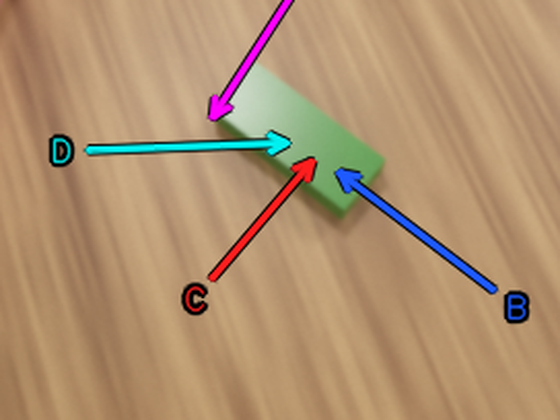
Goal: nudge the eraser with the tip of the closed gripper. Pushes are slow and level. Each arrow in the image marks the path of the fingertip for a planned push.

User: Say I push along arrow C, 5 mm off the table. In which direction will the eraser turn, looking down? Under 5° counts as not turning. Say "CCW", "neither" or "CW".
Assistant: CCW
